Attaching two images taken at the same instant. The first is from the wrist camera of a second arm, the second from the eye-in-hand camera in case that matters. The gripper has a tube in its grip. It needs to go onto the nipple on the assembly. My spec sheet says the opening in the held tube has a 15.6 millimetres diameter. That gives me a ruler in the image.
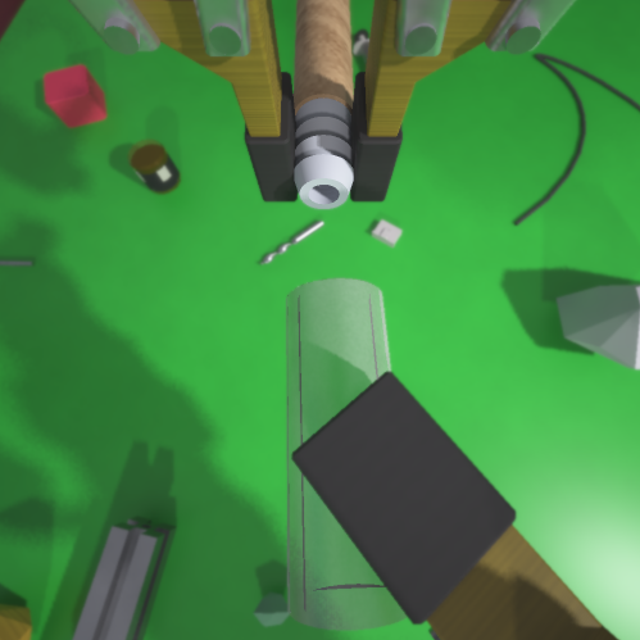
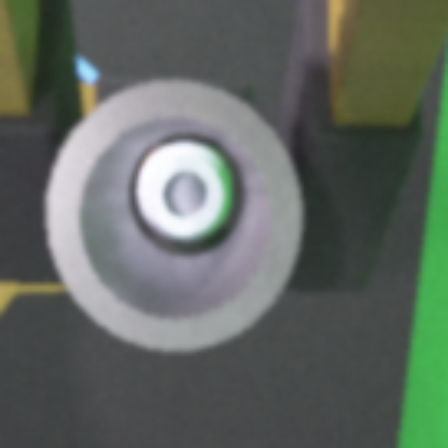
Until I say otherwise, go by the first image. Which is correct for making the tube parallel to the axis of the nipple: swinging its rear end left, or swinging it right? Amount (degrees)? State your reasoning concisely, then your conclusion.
Leading end at (334, 298)
50 mm back along its center line: (350, 575)
If it were straight, that would be at (338, 574)
The difference has a component of 12.2 px right
At about 6.0 px/mm, that's 12.2 / 6.0 = 2.0 mm
Its rear end leans asin(2.0 / 50) = 2° that way, so its leading end points left
Answer: left, 2°
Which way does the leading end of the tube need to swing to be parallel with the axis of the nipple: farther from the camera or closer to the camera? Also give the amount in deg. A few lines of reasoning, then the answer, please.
If it were straight, the tube would be seen about 68° from end-on
It's seen about 67° from end-on
Its rear end leans 68 - 67 = 1° closer to the camera, so its leading end points farther from the camera
Answer: closer, 1°
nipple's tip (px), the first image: (323, 194)
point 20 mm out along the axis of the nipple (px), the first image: (324, 268)
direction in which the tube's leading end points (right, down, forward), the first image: [-0.05, -0.92, 0.39]
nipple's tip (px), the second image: (185, 195)
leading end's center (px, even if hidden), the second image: (186, 195)
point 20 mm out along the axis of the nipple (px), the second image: (185, 207)
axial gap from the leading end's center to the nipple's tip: 27.2 mm
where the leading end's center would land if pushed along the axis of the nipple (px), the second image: (186, 181)
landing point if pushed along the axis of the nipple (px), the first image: (332, 195)
